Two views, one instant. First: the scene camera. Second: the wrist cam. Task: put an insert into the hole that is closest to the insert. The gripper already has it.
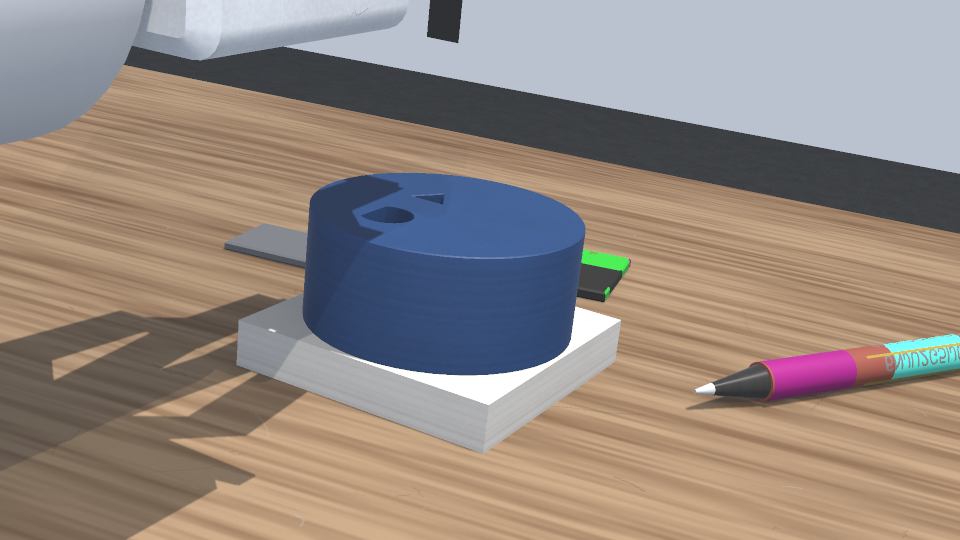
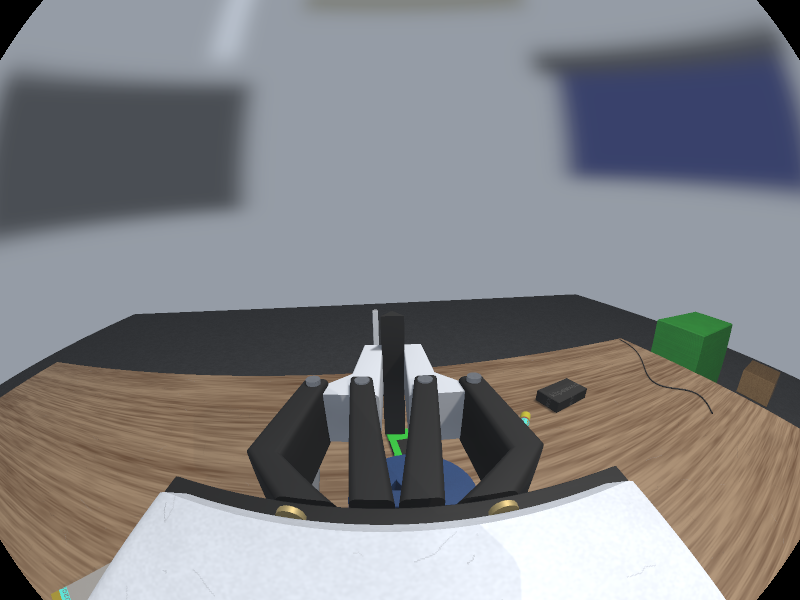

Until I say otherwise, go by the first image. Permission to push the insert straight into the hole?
Yes. It's lined up and straight, so slide it straight in.
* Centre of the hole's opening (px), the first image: (432, 197)
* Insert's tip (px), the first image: (448, 39)
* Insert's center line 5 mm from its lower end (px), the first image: (449, 18)
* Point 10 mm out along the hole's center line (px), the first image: (436, 160)
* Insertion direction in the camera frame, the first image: [-0.10, 0.94, 0.33]
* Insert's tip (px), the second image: (394, 430)
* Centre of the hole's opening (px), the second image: (396, 486)
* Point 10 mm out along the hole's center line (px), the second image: (395, 474)
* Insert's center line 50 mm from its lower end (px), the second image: (392, 331)
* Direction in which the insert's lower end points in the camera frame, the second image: [0.01, 0.98, 0.22]
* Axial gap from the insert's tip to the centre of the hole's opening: 41.3 mm
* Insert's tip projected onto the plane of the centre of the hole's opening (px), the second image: (396, 486)
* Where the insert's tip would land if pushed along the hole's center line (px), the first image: (432, 197)
